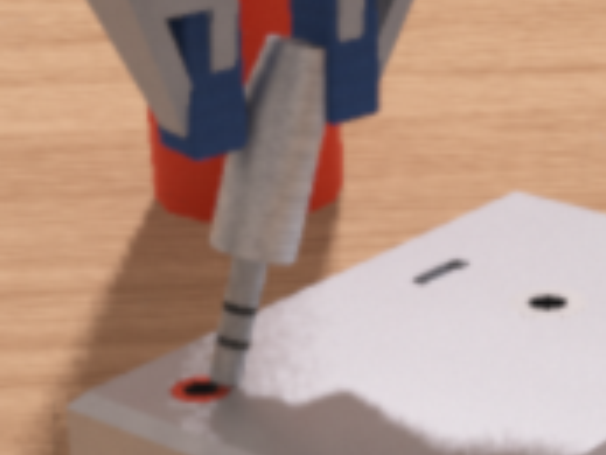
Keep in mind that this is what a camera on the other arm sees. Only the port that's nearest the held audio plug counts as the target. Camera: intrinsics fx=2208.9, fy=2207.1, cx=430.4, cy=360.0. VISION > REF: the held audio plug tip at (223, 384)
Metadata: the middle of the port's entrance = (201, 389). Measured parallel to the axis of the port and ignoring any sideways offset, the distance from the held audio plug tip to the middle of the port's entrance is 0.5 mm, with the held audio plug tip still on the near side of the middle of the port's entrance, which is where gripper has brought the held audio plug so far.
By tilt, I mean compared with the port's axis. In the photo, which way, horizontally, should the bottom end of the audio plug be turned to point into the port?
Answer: Right

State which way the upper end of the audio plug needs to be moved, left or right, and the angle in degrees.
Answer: Left, 16 degrees

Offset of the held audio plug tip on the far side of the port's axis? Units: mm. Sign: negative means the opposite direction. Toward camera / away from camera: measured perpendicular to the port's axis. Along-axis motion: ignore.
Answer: -0.3

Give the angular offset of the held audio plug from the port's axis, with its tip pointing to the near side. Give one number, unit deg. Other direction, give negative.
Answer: 9

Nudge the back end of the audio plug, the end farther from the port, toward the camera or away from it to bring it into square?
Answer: Toward the camera

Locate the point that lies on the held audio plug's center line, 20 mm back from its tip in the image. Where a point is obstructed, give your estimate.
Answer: (264, 192)

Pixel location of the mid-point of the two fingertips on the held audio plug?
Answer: (272, 129)

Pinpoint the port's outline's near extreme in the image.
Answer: (201, 397)

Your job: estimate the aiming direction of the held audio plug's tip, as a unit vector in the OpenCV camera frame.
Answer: [-0.22, 0.95, 0.24]

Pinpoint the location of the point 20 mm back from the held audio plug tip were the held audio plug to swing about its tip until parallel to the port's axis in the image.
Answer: (210, 197)

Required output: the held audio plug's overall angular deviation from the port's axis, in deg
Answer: 18
